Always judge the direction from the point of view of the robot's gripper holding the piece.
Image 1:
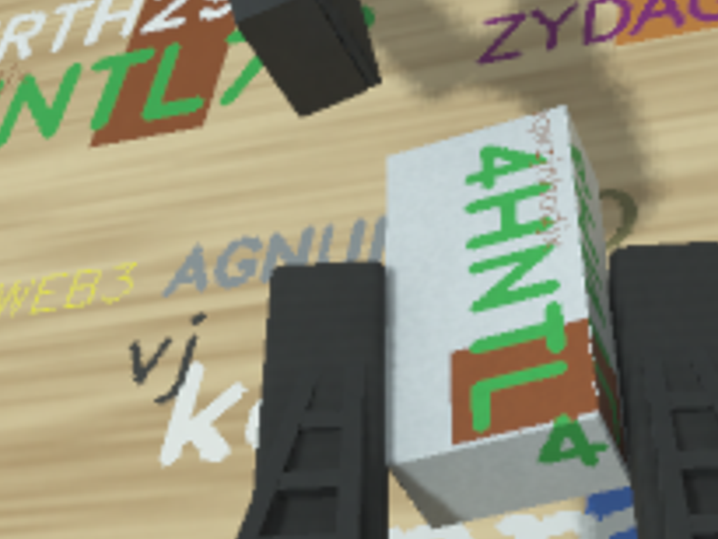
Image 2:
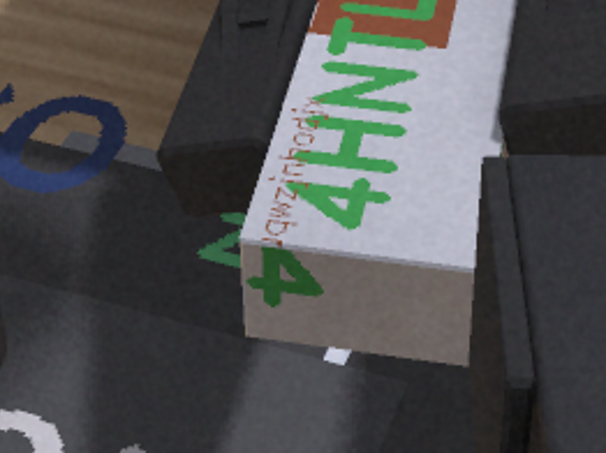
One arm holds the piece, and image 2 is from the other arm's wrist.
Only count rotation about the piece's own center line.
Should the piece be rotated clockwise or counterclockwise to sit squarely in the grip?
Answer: Clockwise
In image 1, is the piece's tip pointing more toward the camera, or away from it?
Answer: Away
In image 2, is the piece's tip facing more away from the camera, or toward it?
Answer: Toward
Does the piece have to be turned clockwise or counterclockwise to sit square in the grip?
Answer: Clockwise
